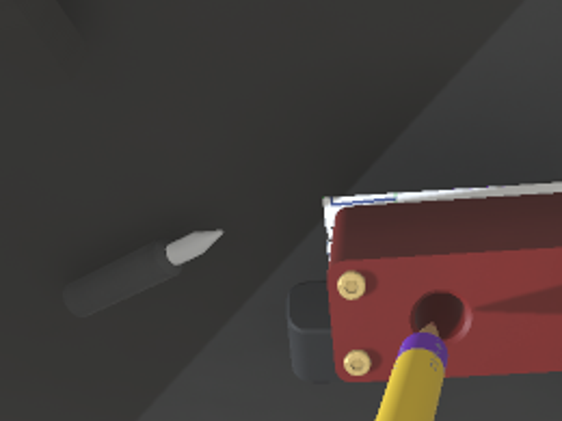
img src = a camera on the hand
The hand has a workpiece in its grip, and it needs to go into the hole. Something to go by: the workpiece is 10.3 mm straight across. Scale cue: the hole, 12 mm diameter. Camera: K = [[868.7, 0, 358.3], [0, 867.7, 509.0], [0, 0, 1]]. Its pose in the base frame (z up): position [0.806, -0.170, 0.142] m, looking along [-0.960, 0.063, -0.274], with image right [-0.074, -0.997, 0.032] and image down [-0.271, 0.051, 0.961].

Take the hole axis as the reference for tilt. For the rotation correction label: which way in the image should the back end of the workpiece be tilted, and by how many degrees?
Right, 10°

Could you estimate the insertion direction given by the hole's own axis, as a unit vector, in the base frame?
[-0.64, 0.01, -0.77]

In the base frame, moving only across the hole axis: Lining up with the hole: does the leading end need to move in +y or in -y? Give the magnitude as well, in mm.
-y, 2.2 mm

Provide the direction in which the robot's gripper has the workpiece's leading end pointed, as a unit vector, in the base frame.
[-0.63, -0.16, -0.76]

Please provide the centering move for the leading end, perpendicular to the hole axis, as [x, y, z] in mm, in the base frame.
[-1.0, -2.2, 0.8]

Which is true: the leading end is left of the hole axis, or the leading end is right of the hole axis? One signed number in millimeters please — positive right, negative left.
-2.1

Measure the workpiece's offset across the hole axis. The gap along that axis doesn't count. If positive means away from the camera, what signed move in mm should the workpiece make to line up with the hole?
+1.6 mm

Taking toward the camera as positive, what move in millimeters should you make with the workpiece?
-1.6 mm

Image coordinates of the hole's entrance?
(440, 318)

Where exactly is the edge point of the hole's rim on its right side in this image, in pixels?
(466, 314)

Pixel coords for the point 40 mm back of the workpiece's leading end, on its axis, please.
(408, 408)

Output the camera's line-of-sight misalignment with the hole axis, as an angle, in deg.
23°

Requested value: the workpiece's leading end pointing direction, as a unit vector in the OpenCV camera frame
[0.18, -0.57, 0.80]

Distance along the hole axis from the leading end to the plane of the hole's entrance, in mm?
6.0 mm

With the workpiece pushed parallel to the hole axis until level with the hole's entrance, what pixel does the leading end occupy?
(431, 314)

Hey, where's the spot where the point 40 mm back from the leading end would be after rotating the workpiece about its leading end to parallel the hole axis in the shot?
(444, 407)
